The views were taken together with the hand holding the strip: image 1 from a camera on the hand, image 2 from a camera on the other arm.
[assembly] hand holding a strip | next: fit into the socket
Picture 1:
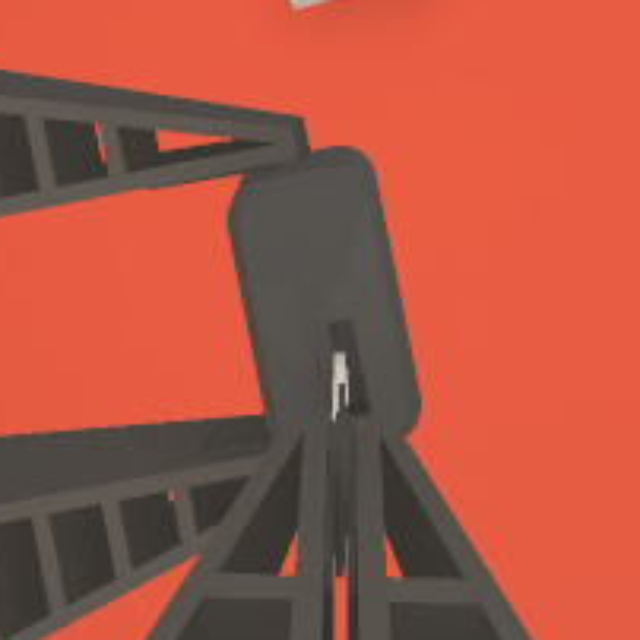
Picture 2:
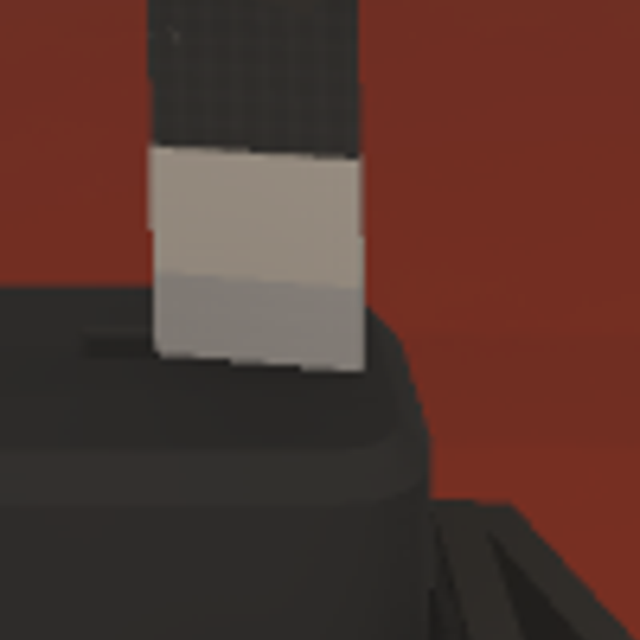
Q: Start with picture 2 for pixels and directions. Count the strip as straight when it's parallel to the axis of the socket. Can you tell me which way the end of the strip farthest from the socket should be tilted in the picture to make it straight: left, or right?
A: Right
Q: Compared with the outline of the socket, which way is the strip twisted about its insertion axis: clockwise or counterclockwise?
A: It's twisted clockwise.
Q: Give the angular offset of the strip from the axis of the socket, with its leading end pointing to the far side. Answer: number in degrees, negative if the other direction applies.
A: -0.9
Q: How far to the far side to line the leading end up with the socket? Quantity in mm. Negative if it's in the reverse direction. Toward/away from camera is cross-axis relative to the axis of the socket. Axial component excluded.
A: 1.6
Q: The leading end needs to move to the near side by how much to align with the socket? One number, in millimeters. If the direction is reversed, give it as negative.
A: -1.6
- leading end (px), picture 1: x=337, y=395
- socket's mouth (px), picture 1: x=349, y=369
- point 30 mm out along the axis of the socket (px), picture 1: x=353, y=496
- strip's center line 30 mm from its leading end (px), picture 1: x=342, y=520
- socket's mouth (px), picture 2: x=201, y=342
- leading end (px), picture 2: x=259, y=356
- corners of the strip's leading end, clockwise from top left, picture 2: x=160, y=340, x=365, y=359, x=362, y=371, x=155, y=353
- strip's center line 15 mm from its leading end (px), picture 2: x=252, y=43
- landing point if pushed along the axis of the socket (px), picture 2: x=259, y=362
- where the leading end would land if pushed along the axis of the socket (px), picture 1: x=337, y=394
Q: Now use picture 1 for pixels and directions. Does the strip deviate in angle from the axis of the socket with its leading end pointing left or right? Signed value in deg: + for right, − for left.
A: -0.7
